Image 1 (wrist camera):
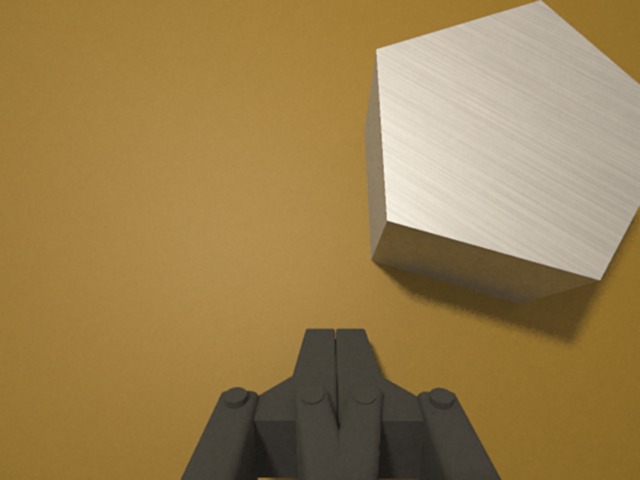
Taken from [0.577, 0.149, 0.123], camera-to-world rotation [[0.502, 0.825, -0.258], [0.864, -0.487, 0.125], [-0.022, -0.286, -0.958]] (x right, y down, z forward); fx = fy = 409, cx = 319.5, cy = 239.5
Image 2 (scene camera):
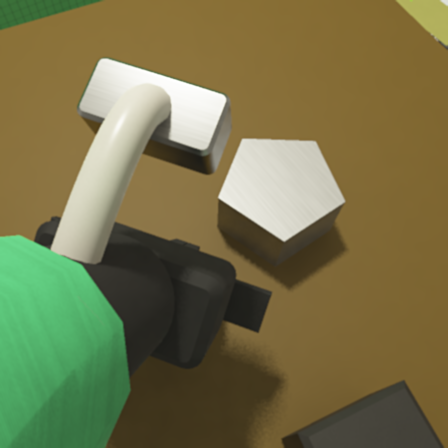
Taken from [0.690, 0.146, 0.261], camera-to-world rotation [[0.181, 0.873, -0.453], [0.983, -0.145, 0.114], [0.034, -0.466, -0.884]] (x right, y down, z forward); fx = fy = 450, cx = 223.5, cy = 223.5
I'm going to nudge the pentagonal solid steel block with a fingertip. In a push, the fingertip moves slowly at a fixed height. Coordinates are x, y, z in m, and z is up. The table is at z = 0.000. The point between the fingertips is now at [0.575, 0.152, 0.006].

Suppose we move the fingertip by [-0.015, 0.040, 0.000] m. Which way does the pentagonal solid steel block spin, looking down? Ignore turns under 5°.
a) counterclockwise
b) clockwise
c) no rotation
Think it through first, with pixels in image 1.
The push goes from [335, 351] to [425, 237].
In image 1, it goes mostly up.
The center of mass is at [486, 162]. Projected to the push's height, it's at [471, 181].
The push's line passes through the center of mass.
Pushing up, through the center of mass, slides it with almost no turn.
Answer: c
